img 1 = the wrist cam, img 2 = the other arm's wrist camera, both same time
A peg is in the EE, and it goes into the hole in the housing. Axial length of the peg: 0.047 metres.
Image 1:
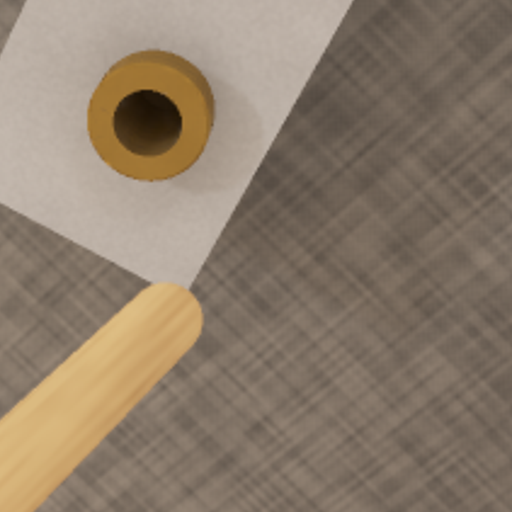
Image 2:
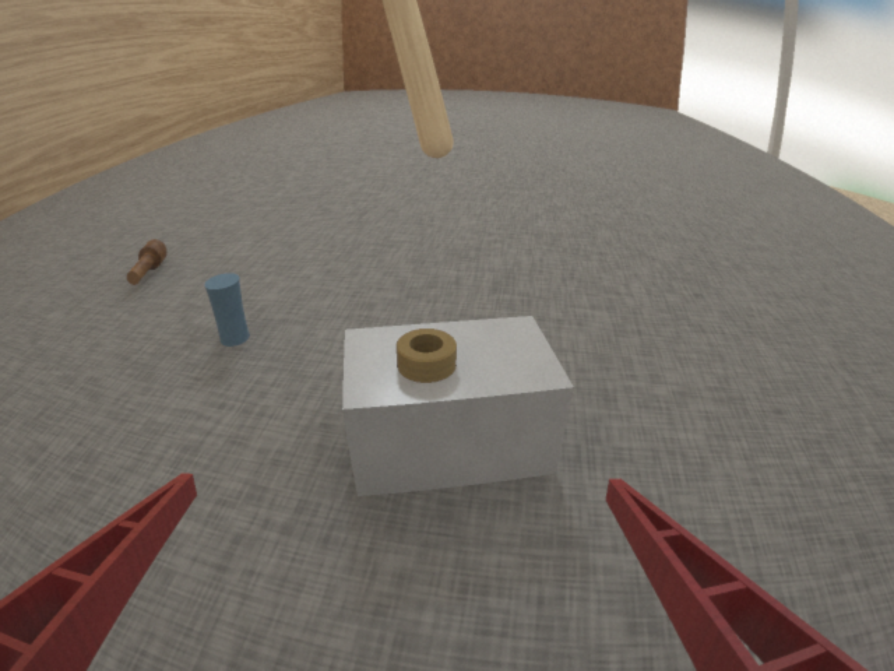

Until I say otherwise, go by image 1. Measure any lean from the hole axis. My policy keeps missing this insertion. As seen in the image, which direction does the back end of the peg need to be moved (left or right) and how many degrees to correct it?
Right, 17 degrees
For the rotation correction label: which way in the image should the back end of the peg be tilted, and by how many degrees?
Right, 17°
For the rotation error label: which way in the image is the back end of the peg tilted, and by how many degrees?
Left, 17°
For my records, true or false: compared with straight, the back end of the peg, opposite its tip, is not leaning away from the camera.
False
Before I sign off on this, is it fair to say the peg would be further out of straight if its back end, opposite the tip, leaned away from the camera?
Yes
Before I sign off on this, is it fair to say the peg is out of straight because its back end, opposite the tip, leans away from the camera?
Yes
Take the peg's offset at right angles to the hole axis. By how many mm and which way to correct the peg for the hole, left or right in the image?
9.5 mm left
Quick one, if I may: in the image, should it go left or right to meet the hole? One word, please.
left
